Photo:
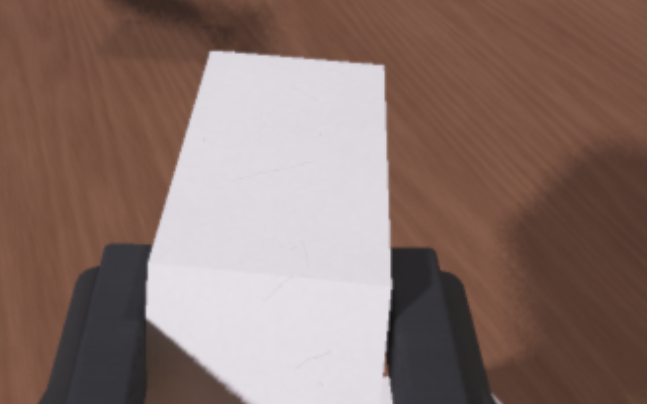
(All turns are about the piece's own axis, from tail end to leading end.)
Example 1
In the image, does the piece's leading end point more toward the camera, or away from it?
away

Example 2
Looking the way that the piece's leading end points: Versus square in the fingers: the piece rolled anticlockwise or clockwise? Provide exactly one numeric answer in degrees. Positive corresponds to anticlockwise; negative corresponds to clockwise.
-3
